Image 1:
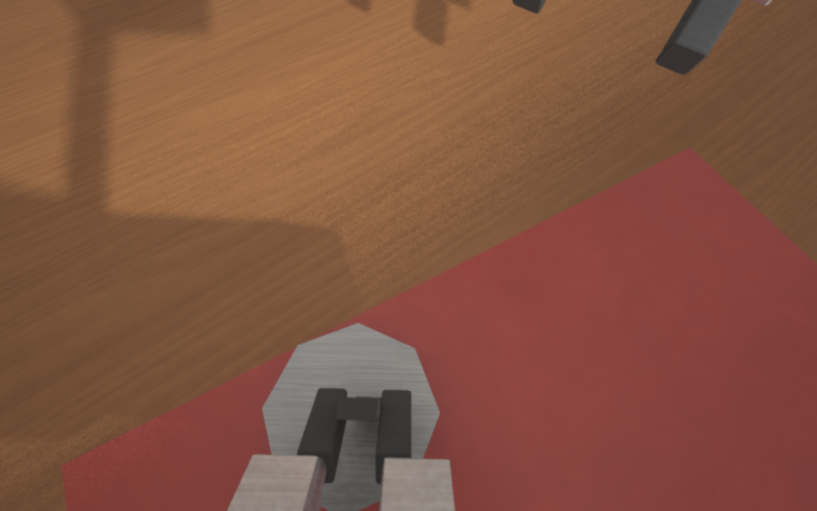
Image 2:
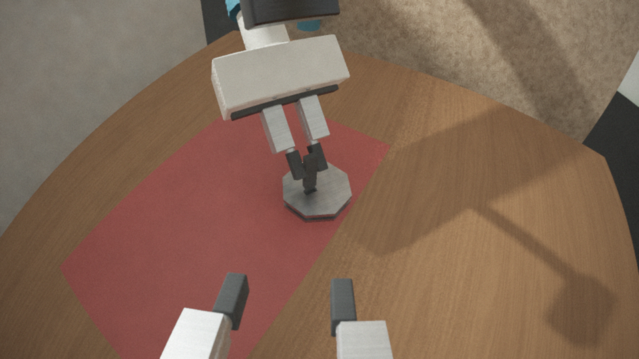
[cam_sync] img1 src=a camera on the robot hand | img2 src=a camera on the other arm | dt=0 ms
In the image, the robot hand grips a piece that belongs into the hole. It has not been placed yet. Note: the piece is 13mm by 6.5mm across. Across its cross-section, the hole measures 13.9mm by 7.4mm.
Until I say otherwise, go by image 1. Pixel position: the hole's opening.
x=370, y=406
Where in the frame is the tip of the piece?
x=369, y=412
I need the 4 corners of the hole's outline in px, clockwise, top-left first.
x=355, y=397, x=386, y=397, x=385, y=415, x=354, y=415
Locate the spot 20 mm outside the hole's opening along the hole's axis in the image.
x=366, y=404
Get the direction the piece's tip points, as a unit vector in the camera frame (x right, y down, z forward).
[-0.01, 0.42, 0.91]
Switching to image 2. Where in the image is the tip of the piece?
x=309, y=185
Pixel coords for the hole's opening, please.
x=310, y=190
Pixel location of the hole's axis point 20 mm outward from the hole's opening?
x=310, y=178
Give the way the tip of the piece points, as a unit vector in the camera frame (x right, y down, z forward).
[-0.06, 0.64, 0.77]
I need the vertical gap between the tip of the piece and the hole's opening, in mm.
5.3 mm
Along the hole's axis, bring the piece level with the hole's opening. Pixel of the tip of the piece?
x=309, y=188
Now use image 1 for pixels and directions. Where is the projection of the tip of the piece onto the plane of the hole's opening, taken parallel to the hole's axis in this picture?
x=370, y=413
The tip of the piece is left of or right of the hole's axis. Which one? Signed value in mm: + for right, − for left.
-0.2
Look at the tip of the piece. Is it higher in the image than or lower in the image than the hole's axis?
Lower
